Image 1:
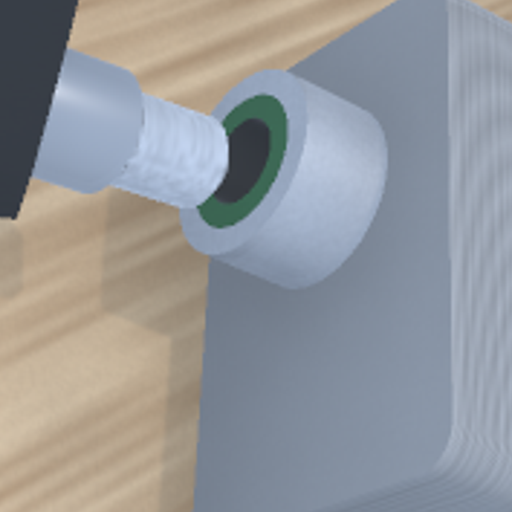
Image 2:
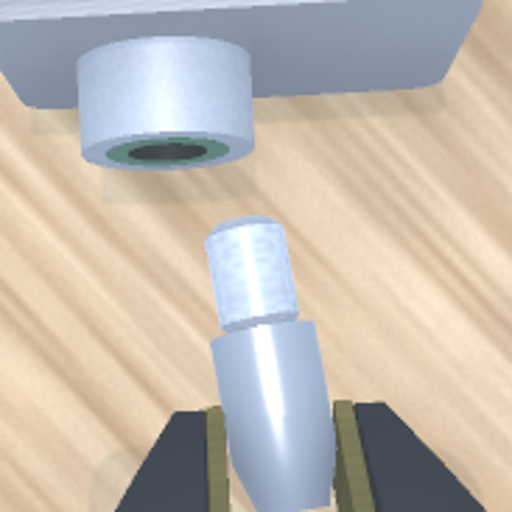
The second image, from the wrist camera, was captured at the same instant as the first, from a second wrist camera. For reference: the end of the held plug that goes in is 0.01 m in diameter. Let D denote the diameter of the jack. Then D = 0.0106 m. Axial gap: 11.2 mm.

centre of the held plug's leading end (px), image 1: [206, 166]
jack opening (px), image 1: [240, 161]
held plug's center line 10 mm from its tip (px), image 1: [132, 140]
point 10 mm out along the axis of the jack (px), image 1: [170, 128]
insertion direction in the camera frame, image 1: [0.85, 0.35, 0.40]
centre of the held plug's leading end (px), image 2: [241, 222]
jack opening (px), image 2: [167, 152]
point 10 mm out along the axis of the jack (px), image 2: [171, 228]
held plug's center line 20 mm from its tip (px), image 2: [270, 380]
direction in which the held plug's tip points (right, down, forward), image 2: [-0.18, -0.98, 0.03]
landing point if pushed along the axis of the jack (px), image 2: [237, 132]
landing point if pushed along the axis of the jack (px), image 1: [288, 203]
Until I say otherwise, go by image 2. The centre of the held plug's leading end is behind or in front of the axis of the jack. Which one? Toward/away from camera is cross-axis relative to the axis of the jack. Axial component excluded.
in front
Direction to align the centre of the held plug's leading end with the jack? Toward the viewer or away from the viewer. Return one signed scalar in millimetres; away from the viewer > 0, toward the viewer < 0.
8.9
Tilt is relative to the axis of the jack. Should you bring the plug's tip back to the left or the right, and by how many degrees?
The right, 8°
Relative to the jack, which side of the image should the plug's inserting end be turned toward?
Right
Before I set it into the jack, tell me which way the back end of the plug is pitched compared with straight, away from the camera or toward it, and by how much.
Toward the camera by 3°
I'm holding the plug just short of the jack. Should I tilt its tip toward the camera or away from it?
Toward the camera.
